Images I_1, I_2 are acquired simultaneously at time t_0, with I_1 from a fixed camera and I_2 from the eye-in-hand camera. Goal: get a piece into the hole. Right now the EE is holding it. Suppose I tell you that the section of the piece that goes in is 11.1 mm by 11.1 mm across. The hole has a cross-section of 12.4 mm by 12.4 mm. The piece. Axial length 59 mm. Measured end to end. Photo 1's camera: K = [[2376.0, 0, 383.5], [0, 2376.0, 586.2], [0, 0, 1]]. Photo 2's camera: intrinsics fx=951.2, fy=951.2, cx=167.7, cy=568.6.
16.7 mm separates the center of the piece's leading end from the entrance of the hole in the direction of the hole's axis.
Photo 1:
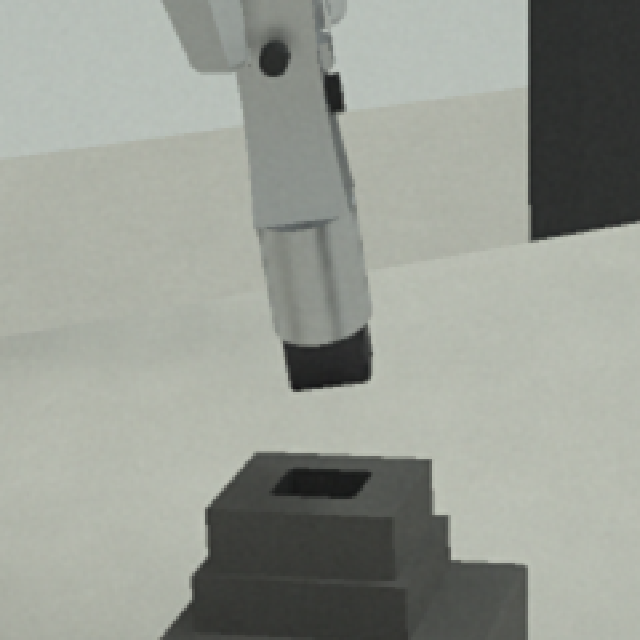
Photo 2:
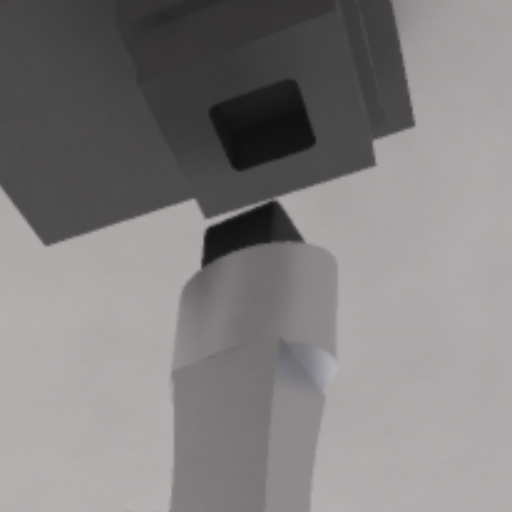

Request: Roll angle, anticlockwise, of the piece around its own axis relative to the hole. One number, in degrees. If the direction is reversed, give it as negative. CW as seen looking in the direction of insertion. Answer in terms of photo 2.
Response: 11
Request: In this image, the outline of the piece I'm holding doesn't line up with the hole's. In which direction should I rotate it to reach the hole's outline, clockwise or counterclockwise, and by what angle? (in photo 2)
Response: Clockwise, 11°.
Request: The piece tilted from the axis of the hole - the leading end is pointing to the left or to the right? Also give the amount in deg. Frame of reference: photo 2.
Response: right, 7°
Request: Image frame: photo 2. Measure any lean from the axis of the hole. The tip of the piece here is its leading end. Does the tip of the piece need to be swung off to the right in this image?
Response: No.
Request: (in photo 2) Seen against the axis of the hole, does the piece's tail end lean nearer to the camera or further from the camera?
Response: nearer
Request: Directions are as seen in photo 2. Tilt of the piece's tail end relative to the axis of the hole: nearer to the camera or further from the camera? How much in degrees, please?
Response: nearer, 4°
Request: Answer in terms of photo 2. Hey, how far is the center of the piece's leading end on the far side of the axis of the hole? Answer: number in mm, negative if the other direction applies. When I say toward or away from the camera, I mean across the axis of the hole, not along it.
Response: 3
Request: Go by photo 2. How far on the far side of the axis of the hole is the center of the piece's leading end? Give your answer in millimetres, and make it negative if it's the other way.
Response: 3
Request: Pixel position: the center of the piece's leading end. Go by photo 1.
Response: (332, 374)
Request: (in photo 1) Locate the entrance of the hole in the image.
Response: (321, 483)
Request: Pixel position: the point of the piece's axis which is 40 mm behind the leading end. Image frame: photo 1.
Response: (284, 85)
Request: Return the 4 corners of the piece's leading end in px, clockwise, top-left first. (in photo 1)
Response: (296, 365), (371, 356), (369, 382), (292, 392)
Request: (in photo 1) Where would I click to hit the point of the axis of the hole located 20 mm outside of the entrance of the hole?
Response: (316, 344)
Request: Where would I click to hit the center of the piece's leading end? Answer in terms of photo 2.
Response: (259, 240)
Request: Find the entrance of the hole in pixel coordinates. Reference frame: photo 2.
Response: (263, 127)
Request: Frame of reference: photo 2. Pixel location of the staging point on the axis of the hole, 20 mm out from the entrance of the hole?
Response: (274, 241)
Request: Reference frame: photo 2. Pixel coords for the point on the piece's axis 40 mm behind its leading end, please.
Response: (241, 496)
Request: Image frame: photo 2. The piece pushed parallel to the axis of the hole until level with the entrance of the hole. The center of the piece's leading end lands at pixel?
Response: (251, 148)
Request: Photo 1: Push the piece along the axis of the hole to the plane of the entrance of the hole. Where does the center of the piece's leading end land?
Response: (336, 489)
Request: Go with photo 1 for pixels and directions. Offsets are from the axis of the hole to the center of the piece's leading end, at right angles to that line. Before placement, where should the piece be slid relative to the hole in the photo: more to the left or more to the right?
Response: It should be slid more to the left.
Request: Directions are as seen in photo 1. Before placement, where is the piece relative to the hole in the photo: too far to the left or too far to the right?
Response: It's too far to the right.
